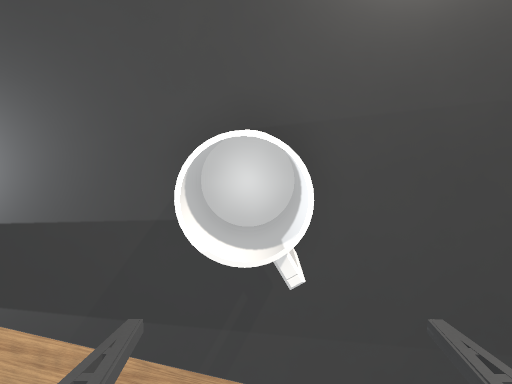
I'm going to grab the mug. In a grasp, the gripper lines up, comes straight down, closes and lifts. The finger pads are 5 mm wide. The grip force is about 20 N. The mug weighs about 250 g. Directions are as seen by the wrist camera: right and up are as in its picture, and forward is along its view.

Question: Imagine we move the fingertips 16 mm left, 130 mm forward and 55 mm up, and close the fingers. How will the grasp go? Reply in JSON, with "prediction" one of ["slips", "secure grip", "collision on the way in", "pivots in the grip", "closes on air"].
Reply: {"prediction": "secure grip"}

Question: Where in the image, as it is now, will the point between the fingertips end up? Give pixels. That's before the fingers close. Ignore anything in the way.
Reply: [247, 181]

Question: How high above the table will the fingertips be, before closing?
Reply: 59 mm
